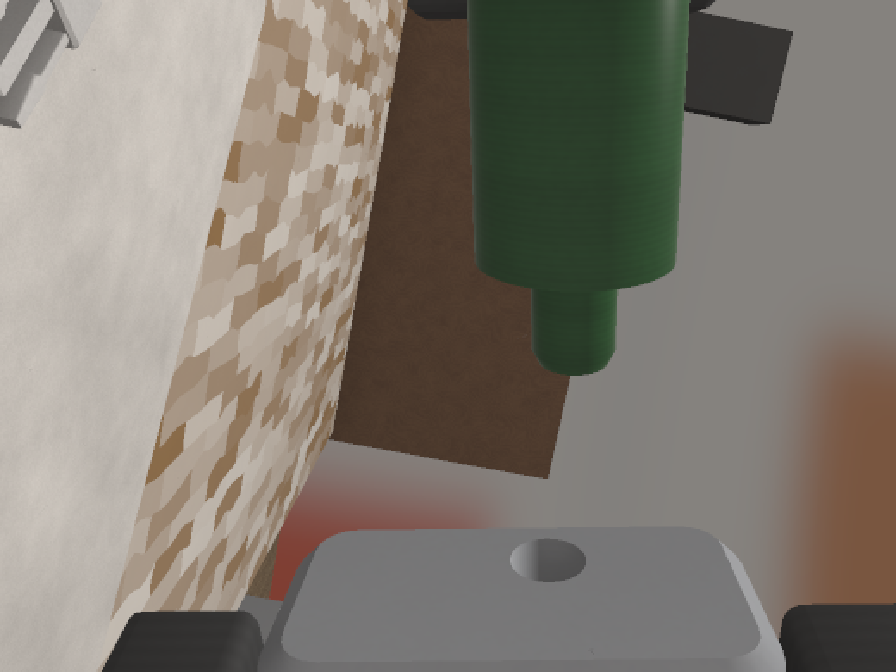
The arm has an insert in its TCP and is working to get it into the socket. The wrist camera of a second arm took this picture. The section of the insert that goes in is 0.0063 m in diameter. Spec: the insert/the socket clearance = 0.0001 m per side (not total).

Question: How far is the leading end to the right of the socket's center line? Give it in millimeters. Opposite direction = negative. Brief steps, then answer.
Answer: Leading end at (573, 360), socket at (548, 559)
Gap along the axis ≈ 19.4 mm
Pushed straight in, it lands at (573, 586)
Its miss has a component of 24.9 px to the right
Scale that way ≈ 12.02 px/mm
Offset = 24.9 / 12.02 = 2.1 mm
So: 2.1
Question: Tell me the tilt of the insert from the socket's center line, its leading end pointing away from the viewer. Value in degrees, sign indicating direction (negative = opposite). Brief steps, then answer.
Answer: If it were straight, the insert would be seen about 70° from end-on
It's seen about 65° from end-on
Its rear end leans 70 - 65 = 5° toward the viewer, so its leading end points away from the viewer
So: 5
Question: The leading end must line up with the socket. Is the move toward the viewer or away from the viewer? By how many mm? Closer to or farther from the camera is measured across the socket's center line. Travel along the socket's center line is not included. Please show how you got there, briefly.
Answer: Leading end at (573, 360), socket at (548, 559)
Gap along the axis ≈ 19.4 mm
Pushed straight in, it lands at (573, 586)
Its miss has a component of 26.4 px toward the viewer
Scale that way ≈ 7.03 px/mm
Offset = 26.4 / 7.03 = 3.8 mm
So: away, 3.8 mm
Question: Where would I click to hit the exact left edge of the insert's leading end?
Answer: (538, 359)
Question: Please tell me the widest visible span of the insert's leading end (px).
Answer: 69 px
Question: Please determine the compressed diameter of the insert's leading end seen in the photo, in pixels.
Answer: 29 px
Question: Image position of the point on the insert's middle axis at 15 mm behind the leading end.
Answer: (575, 164)
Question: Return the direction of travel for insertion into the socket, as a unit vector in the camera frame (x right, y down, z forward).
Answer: [0.02, 0.97, 0.24]
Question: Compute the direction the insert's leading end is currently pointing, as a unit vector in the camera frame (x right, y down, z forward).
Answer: [0.02, 0.94, 0.34]
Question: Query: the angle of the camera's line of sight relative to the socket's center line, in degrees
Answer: 57 deg
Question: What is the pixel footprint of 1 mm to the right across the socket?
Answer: 11.7
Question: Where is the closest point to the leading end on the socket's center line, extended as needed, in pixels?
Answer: (546, 344)
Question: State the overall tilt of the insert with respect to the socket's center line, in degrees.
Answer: 6 deg
